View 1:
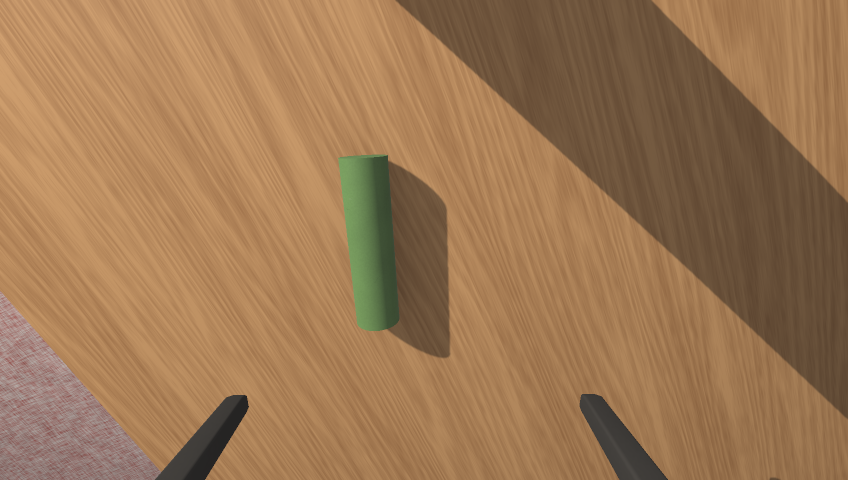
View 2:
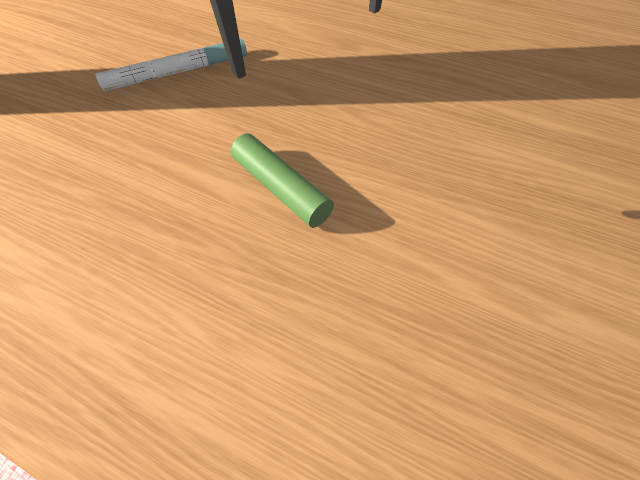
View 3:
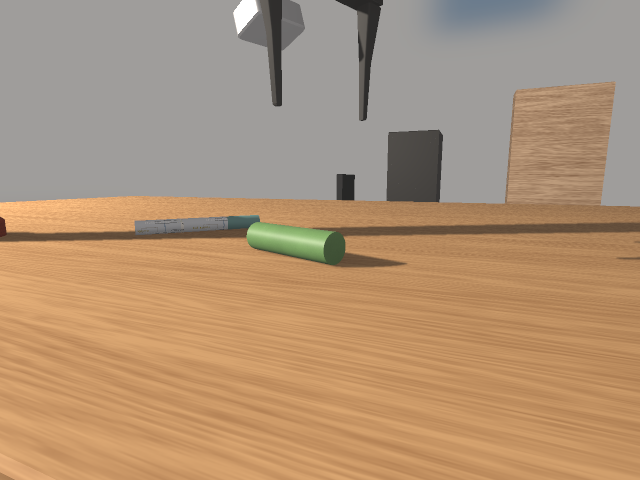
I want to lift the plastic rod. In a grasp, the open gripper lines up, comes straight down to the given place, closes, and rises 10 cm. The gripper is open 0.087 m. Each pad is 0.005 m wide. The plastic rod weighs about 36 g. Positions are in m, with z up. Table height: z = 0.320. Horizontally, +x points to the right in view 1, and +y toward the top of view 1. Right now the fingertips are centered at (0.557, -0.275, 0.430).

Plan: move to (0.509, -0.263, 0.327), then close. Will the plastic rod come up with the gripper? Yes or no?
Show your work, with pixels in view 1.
Open fingertips: (249, 240) and (410, 240)
Their height above the table: 0.007 m
Way in: clear.
The fingers overlap it by 0.017 m from their tips.
Width at the pads: 0.023 m
Once gripped, the pads press on it head-on.
Weight: about 36 g
Center of mass: (371, 244), 0.000 m horizontally from the middle of where it's gripped
The pads can hold that.
Answer: Yes
